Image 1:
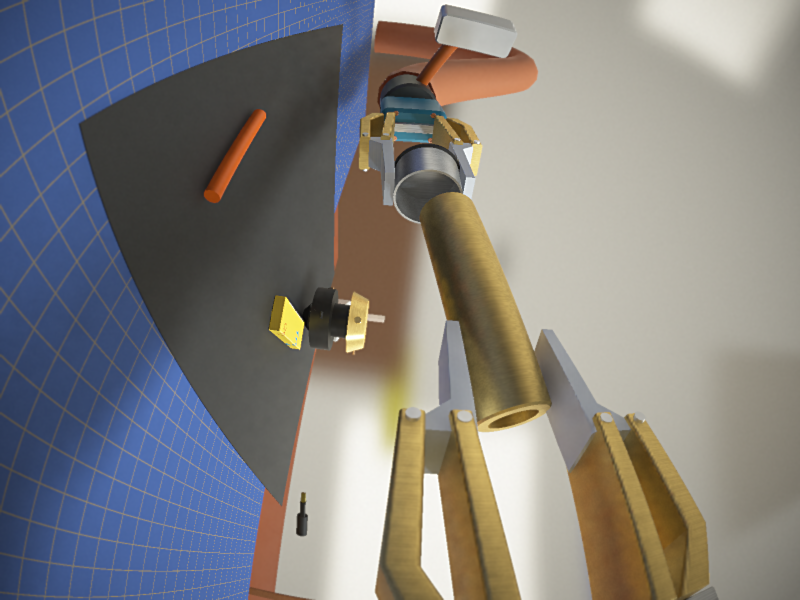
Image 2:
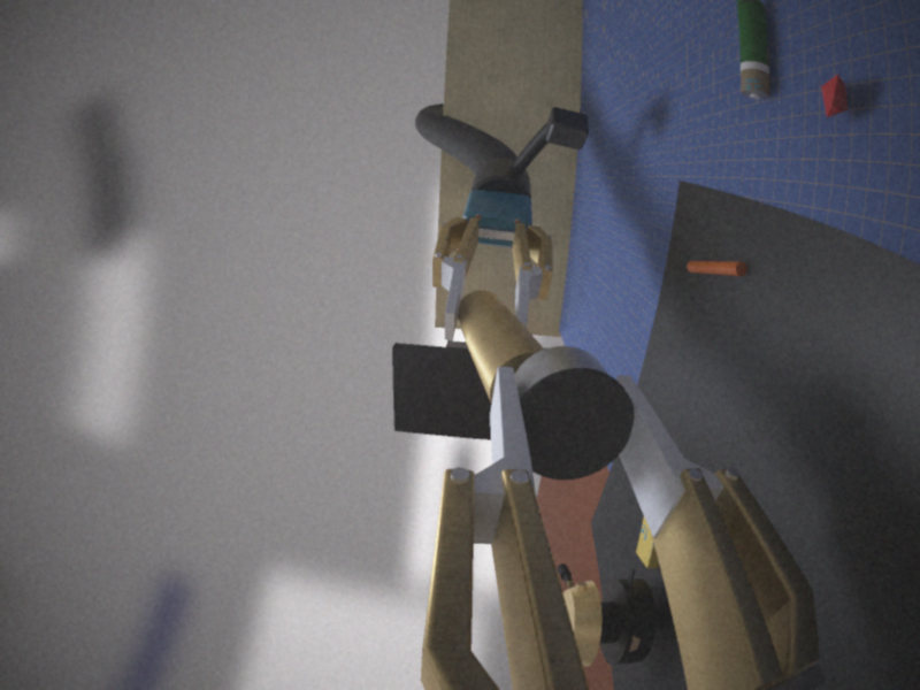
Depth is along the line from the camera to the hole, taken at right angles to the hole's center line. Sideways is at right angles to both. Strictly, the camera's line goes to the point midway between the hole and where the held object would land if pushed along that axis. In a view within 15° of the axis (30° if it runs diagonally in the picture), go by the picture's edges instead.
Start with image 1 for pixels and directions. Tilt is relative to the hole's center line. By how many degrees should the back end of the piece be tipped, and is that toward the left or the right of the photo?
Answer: 9°, toward the left.

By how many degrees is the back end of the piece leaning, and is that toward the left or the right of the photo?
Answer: 9°, toward the right.

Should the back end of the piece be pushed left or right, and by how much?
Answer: Left, 9°

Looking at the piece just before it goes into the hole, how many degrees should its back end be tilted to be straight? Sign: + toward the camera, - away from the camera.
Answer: +2°

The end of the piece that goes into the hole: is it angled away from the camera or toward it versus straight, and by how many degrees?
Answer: Toward the camera, 2°

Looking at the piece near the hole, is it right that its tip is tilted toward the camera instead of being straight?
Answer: Yes

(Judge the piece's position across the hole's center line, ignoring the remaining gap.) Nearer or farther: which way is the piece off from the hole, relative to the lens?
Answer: Farther

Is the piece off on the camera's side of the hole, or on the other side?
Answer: the other side

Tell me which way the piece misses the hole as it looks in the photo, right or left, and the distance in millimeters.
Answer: Right, 10.6 millimeters

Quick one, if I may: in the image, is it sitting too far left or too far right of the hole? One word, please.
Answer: right

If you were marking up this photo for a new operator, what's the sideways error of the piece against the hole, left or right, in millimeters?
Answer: Right, 10.6 mm
